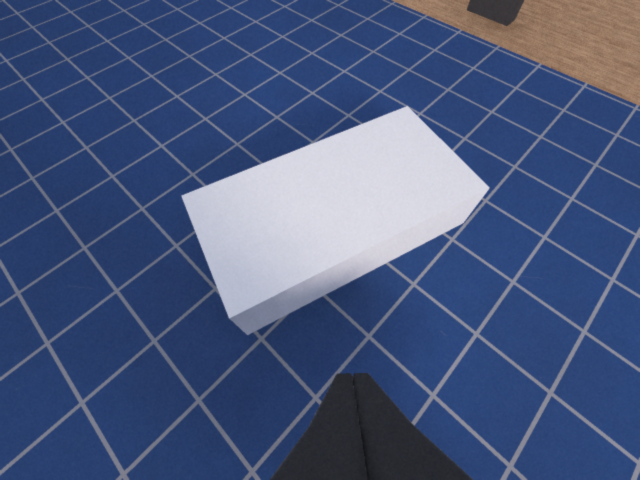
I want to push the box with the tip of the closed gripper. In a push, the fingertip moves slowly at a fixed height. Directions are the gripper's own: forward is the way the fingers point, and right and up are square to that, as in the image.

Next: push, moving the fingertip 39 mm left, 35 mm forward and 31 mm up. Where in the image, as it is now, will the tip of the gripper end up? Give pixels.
(255, 270)

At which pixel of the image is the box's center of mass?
(334, 210)

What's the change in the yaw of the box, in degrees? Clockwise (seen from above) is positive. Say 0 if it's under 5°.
17

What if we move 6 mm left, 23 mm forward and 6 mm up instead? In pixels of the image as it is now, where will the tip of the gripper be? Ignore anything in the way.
(331, 333)

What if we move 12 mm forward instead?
(349, 364)

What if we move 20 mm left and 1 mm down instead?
(295, 391)
